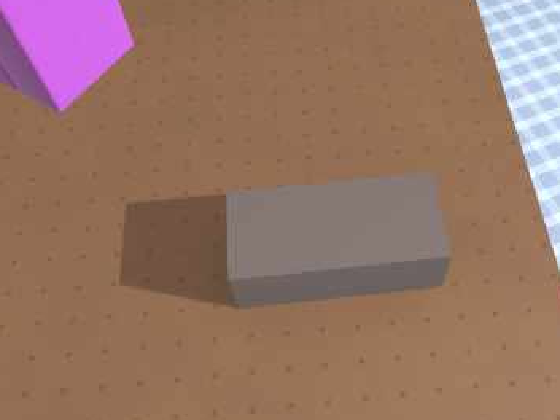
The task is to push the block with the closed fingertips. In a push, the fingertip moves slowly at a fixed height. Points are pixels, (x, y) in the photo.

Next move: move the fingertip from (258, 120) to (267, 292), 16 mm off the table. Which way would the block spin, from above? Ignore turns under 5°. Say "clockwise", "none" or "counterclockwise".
counterclockwise
